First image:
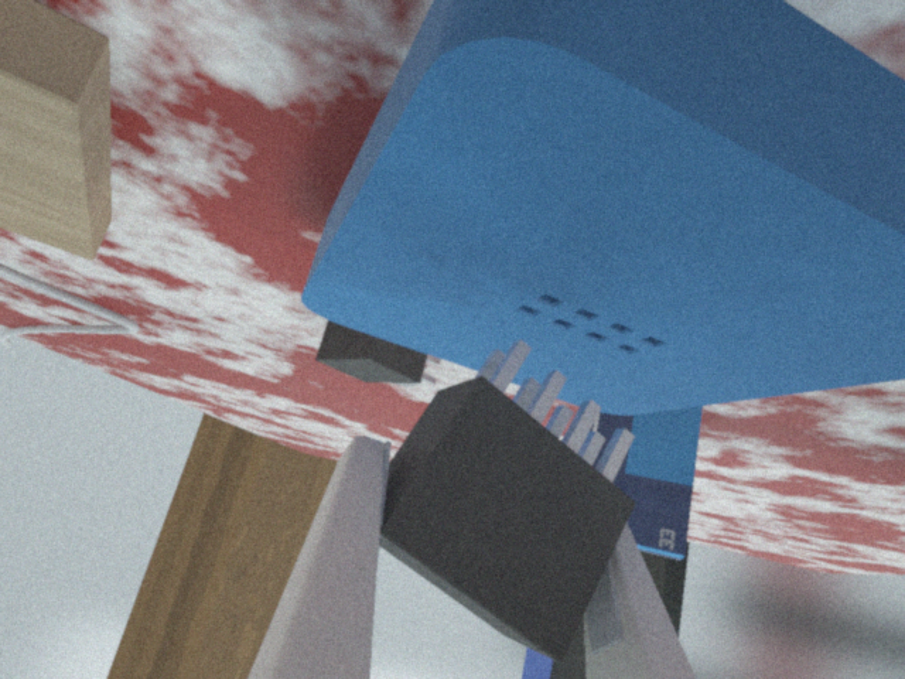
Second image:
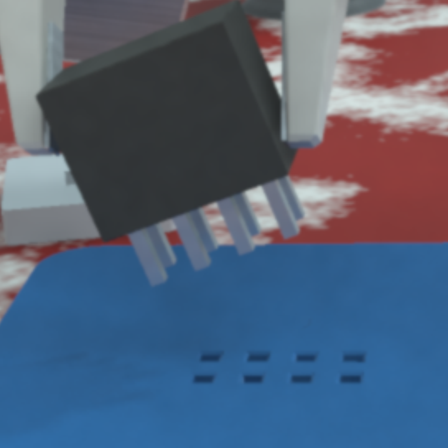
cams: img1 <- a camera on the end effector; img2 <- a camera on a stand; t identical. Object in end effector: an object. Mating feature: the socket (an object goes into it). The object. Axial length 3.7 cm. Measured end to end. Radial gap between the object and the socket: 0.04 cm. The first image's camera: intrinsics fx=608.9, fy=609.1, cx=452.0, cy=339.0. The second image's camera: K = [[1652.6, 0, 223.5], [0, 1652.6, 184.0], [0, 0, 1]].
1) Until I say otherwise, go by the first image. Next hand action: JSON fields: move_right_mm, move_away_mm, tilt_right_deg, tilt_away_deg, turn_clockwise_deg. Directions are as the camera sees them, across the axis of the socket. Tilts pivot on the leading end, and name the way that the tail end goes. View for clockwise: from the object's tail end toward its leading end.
{"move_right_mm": 2.9, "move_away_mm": 11.5, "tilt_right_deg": 17, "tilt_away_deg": 12, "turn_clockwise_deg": -1}

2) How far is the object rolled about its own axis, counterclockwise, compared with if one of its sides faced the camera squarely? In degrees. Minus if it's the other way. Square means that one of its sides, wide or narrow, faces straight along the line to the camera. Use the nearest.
-25

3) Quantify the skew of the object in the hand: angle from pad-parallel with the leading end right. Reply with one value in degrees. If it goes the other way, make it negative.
19
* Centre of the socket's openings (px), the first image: (590, 326)
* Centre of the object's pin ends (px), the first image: (561, 392)
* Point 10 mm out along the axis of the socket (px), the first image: (581, 374)
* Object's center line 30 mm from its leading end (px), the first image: (474, 547)
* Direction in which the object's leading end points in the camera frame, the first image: [0.52, -0.75, 0.40]
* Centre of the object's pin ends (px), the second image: (228, 249)
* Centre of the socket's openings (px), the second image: (278, 366)
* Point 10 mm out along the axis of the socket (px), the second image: (275, 310)
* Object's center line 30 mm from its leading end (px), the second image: (156, 87)
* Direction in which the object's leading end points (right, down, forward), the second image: [0.39, 0.89, 0.23]
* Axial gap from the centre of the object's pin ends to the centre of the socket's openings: 17.4 mm
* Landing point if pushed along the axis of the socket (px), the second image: (234, 345)
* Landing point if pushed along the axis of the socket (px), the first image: (578, 301)
